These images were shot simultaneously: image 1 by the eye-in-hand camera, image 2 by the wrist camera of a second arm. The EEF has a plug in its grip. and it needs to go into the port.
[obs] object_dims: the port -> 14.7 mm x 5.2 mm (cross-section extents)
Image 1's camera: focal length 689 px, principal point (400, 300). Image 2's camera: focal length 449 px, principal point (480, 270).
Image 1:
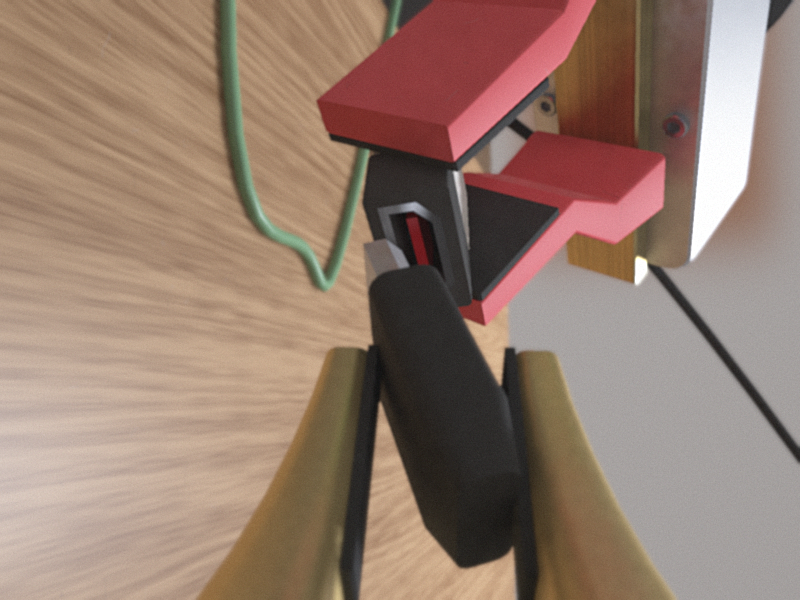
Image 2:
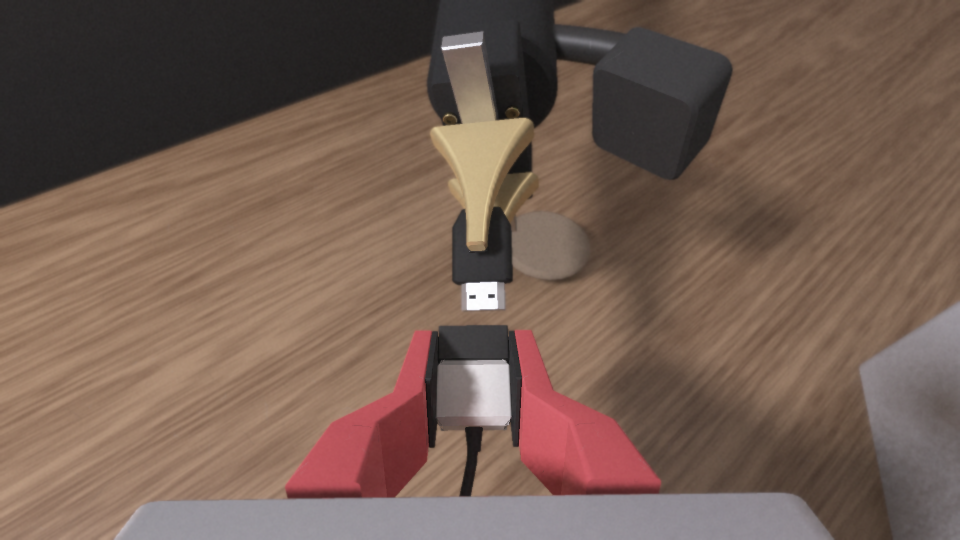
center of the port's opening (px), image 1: (420, 255)
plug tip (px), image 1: (384, 285)
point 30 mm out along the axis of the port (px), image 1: (414, 445)
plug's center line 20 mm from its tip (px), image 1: (436, 405)
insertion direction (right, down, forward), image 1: [0.04, -0.68, 0.73]
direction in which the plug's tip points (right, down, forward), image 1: [-0.27, -0.61, 0.74]
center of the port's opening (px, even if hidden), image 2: (473, 332)
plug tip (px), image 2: (483, 310)
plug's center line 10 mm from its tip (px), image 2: (482, 279)
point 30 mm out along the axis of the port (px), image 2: (472, 248)
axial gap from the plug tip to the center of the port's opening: 8.8 mm
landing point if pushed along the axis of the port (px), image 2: (483, 336)
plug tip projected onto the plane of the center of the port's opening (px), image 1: (388, 240)

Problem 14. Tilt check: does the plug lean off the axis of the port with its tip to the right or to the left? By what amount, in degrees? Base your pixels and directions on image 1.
18.1° left

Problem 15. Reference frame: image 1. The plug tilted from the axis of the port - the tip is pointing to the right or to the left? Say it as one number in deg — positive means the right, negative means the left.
-18.1

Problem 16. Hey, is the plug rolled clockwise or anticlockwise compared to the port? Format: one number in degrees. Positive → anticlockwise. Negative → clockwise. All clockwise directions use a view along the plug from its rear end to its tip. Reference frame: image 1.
-10.7

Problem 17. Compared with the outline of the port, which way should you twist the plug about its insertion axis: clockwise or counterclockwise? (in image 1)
Twist it counterclockwise.

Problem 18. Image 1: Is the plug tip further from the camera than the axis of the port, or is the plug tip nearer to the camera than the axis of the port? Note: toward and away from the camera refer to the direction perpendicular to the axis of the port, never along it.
nearer

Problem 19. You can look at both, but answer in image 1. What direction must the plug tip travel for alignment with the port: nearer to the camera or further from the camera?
further

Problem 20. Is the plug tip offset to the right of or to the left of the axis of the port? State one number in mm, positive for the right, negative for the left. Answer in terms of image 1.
-4.3

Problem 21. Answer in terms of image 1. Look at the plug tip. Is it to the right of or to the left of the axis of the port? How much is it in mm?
4.3 mm left

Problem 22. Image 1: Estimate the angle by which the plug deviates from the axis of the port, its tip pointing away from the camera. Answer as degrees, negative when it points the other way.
4.5

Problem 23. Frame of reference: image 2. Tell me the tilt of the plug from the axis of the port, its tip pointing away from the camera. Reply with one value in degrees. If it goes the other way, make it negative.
18.7

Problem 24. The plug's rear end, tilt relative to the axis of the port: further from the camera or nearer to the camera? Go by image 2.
nearer
